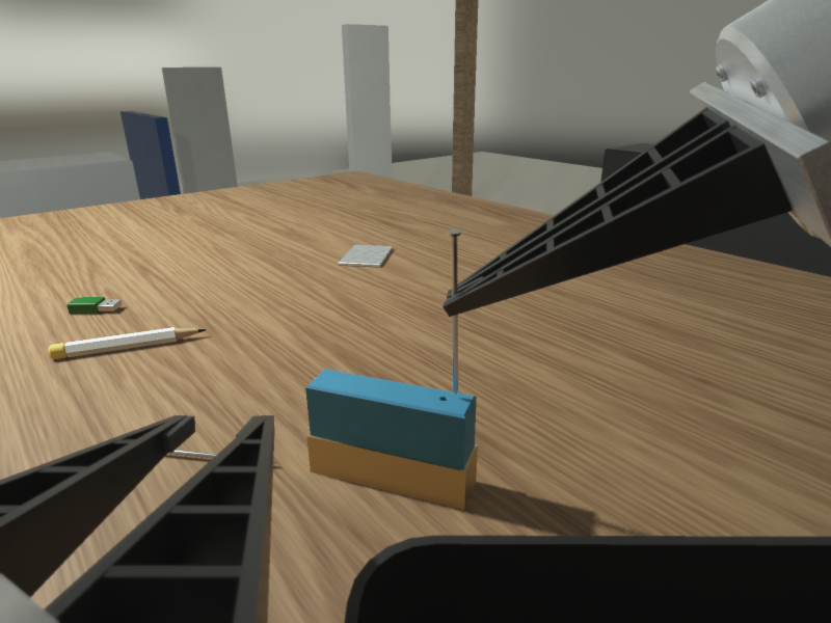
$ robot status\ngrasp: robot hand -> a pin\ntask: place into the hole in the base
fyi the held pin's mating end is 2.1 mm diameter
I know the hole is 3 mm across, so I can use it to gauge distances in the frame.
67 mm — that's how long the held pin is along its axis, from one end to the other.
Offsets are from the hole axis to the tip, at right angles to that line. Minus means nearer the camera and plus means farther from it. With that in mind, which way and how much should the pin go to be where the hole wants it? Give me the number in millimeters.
-1.2 mm

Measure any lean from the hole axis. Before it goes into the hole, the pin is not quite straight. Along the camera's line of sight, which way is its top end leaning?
Toward the camera

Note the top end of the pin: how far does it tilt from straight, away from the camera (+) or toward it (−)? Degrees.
-5°

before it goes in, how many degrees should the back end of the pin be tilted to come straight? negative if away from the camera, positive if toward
-5°

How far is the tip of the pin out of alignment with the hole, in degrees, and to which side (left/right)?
2 degrees, right

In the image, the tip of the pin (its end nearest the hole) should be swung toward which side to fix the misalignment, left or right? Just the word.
left

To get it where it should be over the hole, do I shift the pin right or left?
left
